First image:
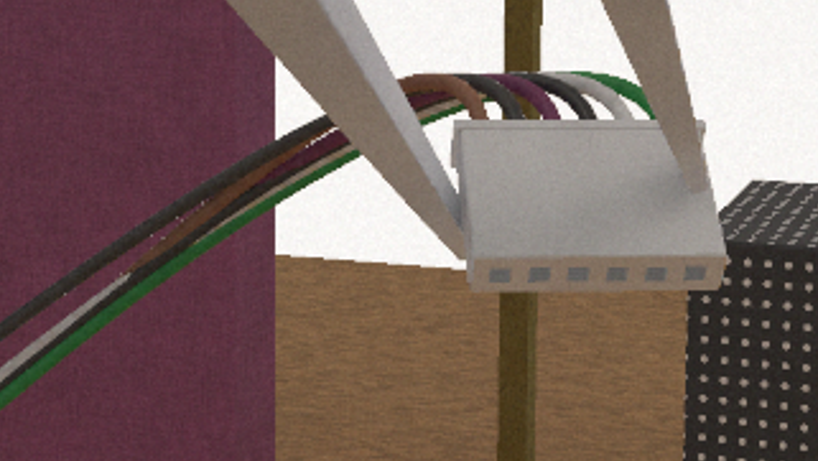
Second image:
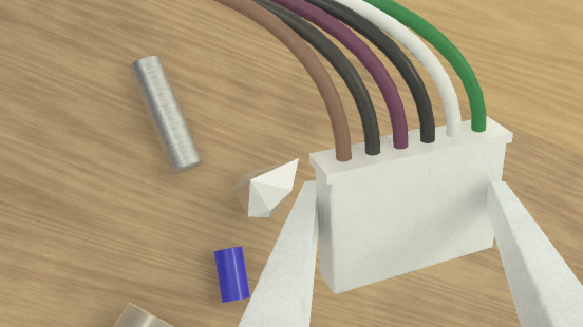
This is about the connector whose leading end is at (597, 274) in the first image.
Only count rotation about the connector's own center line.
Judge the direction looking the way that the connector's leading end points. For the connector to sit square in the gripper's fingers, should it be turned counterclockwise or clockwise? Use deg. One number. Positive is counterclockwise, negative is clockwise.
-25
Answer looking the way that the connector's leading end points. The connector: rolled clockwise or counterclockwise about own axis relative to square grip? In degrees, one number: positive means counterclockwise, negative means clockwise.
25
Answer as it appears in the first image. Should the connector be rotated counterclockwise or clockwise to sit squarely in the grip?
counterclockwise
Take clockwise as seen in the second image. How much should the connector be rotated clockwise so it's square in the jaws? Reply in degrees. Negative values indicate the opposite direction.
25
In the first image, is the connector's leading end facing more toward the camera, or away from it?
toward
